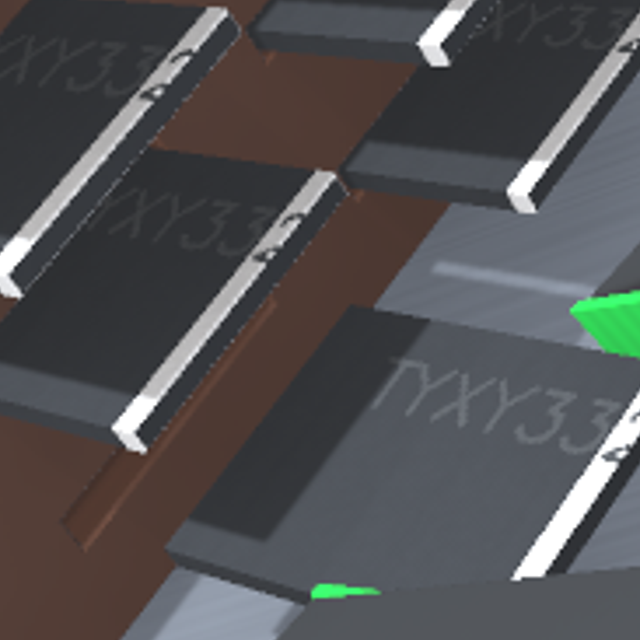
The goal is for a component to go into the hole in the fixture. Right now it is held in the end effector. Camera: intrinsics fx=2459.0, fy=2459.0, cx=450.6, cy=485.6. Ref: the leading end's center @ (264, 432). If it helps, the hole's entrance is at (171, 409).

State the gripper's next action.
It's lined up and straight, so guide it straight in.
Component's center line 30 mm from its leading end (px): (572, 507)
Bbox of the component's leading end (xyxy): [161, 303, 361, 566]
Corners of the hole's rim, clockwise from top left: (254, 278), (273, 304), (84, 546), (63, 521)
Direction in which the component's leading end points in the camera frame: [-0.72, -0.18, 0.67]
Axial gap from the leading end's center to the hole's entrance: 10.5 mm
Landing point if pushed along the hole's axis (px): (172, 409)
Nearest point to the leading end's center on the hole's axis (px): (263, 432)
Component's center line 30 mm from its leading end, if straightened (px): (572, 507)
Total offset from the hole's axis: 0.1 mm
